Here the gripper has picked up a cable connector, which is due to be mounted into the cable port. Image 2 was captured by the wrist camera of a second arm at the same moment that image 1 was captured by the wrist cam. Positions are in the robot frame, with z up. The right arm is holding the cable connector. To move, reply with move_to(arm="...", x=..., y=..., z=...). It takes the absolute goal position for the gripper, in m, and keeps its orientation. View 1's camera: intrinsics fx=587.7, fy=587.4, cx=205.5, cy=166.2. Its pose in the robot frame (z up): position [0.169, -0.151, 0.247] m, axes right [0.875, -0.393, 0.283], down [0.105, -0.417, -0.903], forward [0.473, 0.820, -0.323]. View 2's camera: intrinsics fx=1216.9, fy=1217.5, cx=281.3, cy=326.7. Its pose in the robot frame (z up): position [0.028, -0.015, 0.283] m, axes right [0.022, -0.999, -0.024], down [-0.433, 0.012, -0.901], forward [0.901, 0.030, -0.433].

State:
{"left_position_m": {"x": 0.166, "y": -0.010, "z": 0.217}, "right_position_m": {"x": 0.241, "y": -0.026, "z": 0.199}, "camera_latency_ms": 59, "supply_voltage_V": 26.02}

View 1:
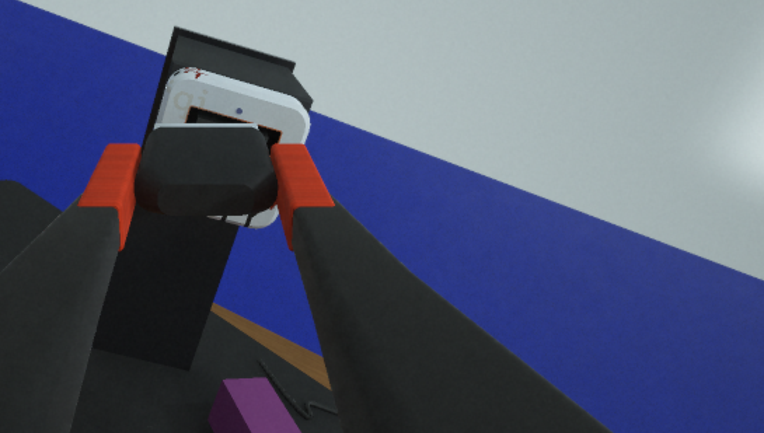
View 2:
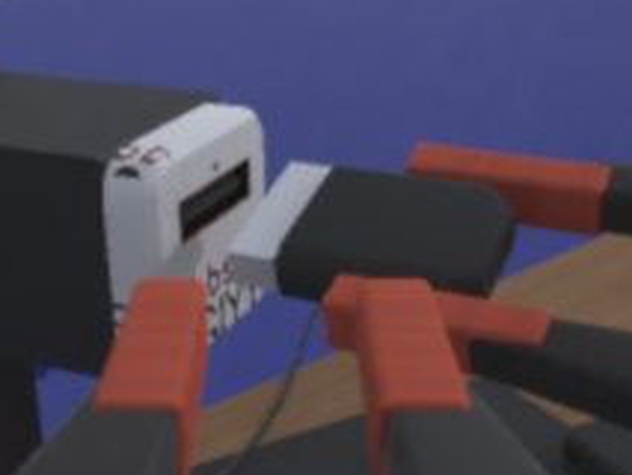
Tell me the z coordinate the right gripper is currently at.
0.199 m
